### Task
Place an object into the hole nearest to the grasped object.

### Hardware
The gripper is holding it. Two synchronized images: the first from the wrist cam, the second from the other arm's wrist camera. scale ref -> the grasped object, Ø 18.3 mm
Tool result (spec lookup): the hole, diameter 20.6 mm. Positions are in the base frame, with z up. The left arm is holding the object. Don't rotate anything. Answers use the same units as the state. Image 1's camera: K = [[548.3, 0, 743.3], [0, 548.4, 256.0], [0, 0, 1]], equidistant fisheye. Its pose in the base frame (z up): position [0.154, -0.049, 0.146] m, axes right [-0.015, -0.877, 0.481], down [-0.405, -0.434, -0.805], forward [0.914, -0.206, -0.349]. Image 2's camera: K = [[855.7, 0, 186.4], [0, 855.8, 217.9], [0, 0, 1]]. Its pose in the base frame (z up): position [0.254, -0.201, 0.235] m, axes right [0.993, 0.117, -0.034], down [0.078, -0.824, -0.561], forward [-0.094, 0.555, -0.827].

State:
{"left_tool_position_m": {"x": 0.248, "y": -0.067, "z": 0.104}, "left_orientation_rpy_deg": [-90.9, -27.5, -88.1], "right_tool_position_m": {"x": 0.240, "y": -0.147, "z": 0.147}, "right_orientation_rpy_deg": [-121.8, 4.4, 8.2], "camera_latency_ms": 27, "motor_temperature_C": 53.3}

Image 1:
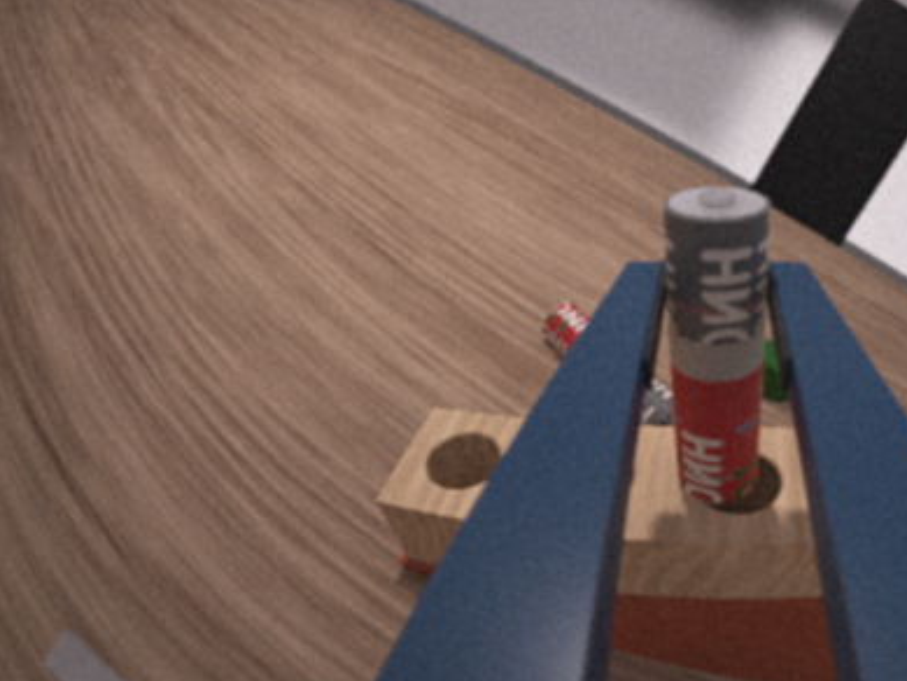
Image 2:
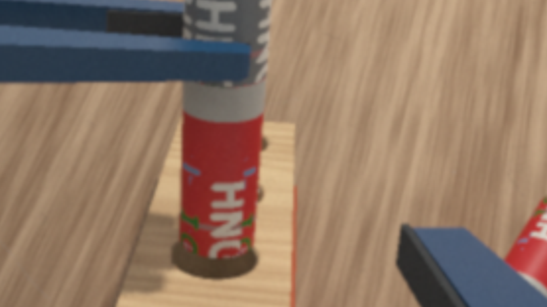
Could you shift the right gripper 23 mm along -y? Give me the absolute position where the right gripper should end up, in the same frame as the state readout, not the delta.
{"x": 0.240, "y": -0.170, "z": 0.147}

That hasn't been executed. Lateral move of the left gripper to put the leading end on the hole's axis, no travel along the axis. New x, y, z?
{"x": 0.248, "y": -0.071, "z": 0.106}
